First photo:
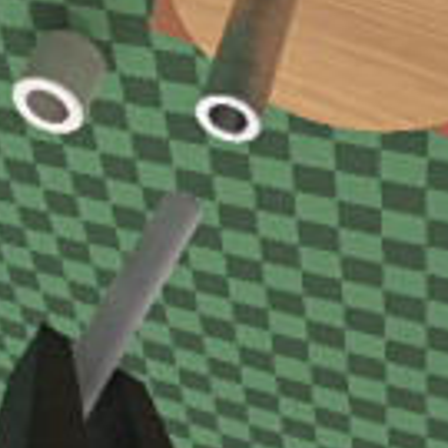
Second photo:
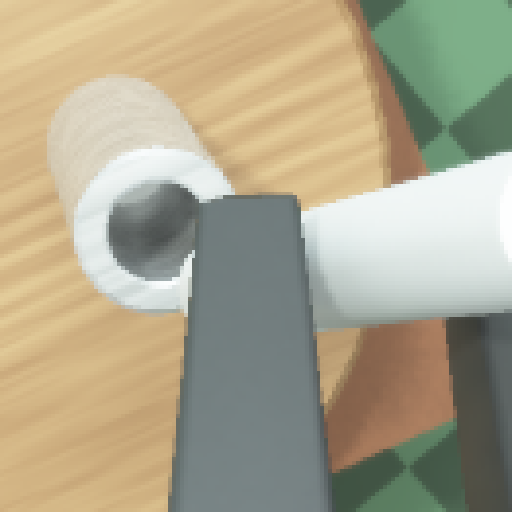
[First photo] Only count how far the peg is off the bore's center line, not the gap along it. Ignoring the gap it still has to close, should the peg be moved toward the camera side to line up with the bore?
No

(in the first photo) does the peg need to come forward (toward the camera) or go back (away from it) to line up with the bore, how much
back, 0.8 mm

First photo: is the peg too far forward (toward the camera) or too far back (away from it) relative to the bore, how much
too far forward, 0.8 mm

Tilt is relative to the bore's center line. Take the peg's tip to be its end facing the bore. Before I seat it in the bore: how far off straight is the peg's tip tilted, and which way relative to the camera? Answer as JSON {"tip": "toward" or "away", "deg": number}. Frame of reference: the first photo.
{"tip": "toward", "deg": 11}

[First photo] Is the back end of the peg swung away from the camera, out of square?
Yes

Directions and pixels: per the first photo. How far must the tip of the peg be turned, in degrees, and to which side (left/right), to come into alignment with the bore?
11 degrees, left

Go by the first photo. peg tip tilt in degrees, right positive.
11

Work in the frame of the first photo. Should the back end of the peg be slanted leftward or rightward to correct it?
It should be slanted rightward.

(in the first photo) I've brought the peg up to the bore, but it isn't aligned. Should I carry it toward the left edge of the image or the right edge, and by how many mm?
The right edge, 2.3 mm

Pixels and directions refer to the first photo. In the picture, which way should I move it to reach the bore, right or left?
right

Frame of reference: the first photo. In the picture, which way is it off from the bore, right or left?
left
